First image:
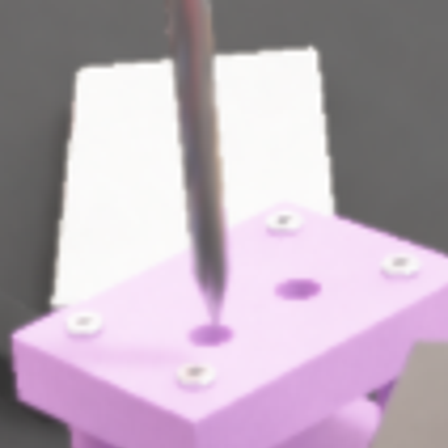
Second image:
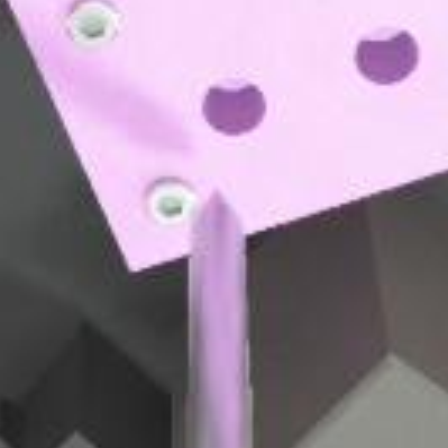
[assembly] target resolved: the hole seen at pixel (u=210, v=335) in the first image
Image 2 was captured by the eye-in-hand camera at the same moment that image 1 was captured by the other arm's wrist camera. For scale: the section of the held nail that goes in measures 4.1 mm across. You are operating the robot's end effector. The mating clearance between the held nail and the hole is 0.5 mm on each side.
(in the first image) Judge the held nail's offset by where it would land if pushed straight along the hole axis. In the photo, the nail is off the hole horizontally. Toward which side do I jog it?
The left side

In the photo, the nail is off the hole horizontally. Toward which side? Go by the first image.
The right side

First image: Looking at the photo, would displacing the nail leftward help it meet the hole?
Yes

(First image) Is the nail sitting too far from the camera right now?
No

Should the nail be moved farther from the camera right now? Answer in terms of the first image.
Yes

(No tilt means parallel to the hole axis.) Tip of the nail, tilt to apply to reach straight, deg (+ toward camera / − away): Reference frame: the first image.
-2°

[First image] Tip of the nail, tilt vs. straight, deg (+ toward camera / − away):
2°

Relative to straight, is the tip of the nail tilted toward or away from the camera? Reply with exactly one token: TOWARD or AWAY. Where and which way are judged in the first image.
TOWARD
